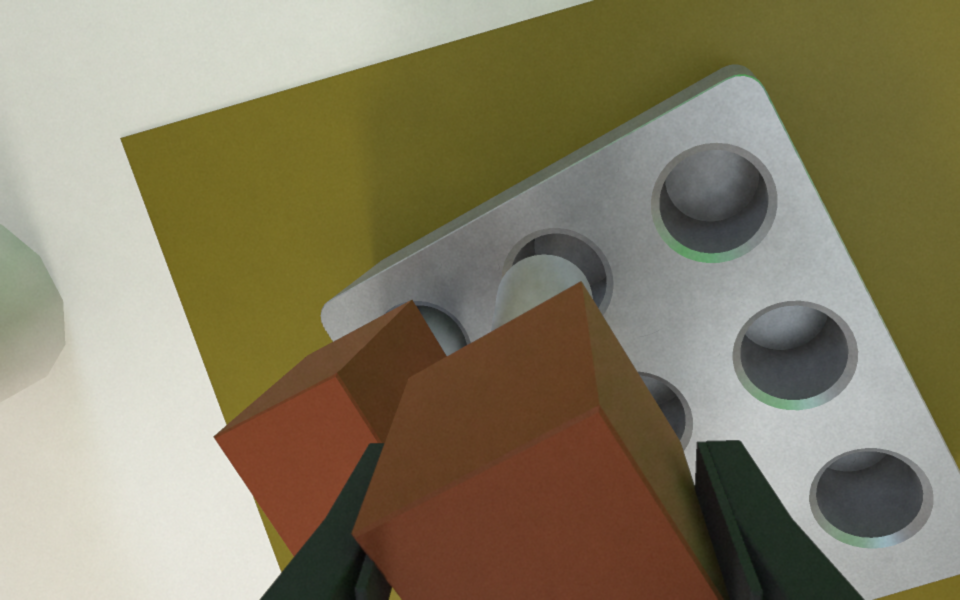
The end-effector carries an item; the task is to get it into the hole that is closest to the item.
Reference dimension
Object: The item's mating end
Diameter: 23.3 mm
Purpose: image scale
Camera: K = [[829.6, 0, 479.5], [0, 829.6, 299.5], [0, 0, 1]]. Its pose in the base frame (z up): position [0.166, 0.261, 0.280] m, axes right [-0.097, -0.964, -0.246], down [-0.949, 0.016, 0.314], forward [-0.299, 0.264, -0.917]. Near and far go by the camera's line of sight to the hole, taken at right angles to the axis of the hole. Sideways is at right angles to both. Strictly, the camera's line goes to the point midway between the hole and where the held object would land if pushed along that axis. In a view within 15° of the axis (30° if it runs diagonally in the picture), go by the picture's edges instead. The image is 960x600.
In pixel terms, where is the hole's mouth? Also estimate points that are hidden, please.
(556, 283)
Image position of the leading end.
(544, 297)
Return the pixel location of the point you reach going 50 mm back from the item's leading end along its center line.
(544, 382)
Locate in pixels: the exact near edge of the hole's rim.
(579, 241)
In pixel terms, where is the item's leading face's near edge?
(562, 264)
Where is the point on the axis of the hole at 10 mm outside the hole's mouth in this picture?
(550, 294)
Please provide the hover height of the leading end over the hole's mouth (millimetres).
18.8 mm
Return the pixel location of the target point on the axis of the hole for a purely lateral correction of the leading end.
(544, 305)
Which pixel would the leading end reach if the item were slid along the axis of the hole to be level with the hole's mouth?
(556, 275)
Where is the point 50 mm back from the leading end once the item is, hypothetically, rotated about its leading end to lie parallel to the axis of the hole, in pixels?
(498, 379)
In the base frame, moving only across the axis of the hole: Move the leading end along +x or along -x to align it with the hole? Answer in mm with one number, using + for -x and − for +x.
2.0
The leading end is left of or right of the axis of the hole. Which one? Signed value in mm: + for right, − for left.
-0.9
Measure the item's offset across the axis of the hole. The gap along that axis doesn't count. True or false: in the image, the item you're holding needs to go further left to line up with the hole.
False
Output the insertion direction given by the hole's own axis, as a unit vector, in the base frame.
[0.00, 0.00, -1.00]
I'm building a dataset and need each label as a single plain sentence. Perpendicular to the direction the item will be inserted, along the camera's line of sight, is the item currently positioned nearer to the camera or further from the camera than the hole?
It is positioned nearer to the camera.
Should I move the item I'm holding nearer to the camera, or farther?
I should move it farther.
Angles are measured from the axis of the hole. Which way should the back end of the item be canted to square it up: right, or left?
It should be canted left.
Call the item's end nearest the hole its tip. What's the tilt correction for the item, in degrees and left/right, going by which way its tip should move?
9° right
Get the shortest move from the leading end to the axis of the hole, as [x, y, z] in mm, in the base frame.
[-2.0, 0.1, 0.0]
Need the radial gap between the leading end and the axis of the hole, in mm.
2.0 mm
